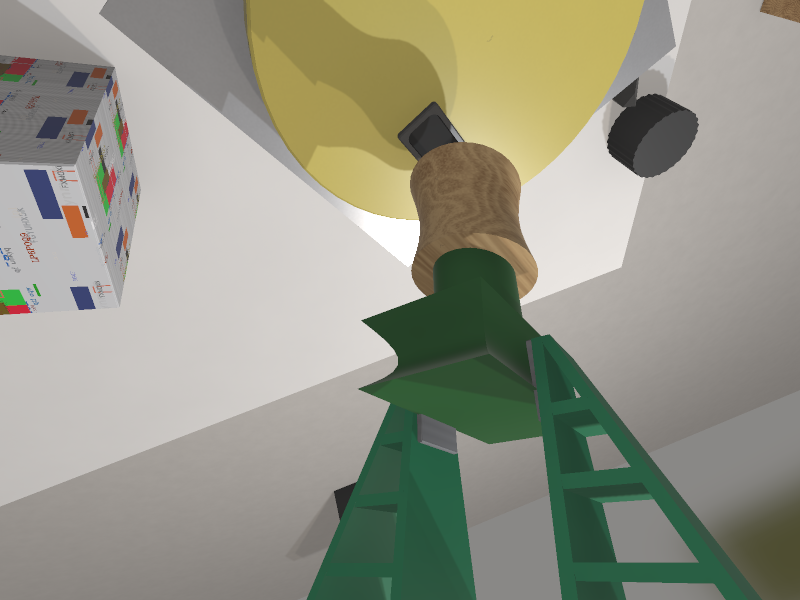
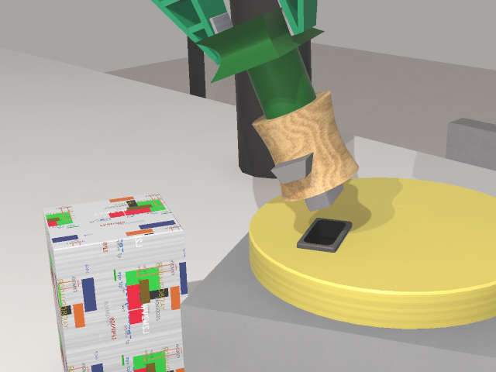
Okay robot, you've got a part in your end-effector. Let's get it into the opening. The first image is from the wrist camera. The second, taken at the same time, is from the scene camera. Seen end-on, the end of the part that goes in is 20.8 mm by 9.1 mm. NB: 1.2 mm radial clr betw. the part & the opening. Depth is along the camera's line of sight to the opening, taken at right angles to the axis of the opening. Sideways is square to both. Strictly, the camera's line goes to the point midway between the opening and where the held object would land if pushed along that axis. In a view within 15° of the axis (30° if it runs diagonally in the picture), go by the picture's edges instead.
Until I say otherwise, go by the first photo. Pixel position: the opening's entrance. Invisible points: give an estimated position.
(440, 150)
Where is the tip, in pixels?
(463, 172)
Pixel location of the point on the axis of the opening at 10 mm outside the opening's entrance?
(452, 165)
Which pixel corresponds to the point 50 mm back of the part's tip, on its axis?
(479, 322)
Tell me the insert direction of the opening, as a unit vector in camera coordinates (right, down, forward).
[-0.30, -0.68, 0.67]
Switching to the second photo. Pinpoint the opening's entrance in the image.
(325, 231)
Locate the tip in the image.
(327, 199)
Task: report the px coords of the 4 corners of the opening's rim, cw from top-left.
(319, 219), (347, 222), (331, 246), (301, 242)
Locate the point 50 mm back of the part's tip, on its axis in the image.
(278, 74)
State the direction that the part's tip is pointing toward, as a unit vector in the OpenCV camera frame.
[0.37, 0.91, 0.20]
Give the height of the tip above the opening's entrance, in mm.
13.9 mm
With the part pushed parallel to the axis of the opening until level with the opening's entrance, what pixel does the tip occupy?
(326, 234)
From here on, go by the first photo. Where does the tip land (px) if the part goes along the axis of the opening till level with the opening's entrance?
(446, 151)
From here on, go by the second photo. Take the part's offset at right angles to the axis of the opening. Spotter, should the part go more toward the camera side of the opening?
No
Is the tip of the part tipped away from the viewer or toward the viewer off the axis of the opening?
toward
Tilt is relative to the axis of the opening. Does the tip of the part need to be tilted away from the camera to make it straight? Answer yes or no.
yes
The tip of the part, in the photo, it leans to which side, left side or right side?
right
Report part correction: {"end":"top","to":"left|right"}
{"end":"top","to":"right"}
